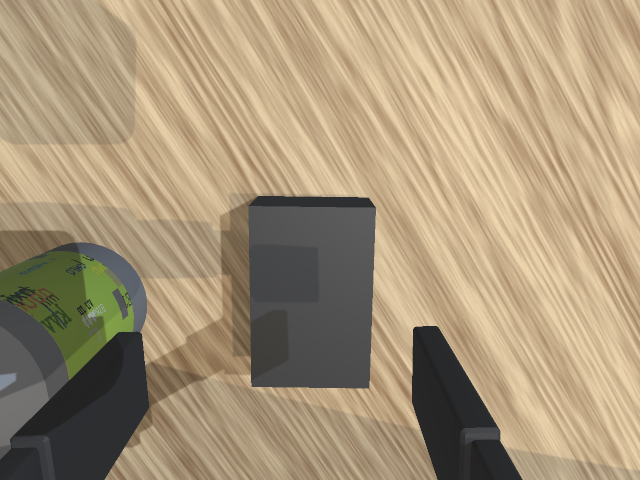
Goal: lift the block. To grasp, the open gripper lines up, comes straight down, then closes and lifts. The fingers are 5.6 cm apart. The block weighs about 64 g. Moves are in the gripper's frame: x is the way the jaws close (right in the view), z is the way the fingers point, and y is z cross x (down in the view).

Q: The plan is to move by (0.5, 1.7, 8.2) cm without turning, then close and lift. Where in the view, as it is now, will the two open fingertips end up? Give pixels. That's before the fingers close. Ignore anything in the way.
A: (238, 312) and (387, 309)

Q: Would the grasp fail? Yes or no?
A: No

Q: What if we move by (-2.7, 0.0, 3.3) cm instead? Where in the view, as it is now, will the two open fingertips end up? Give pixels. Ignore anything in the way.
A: (86, 317) and (290, 313)

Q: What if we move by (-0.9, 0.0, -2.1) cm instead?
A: (52, 428) and (381, 423)

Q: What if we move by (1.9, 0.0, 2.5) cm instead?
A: (253, 324) and (470, 320)

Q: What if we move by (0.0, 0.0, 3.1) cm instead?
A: (184, 318) and (392, 314)
